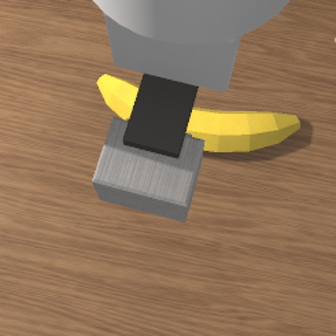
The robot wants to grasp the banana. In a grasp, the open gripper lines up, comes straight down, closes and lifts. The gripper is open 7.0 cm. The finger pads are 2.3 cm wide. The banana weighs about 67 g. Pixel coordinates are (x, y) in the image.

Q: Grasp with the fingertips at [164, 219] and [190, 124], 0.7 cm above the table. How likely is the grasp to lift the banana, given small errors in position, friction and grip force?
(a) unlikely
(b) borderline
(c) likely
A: a
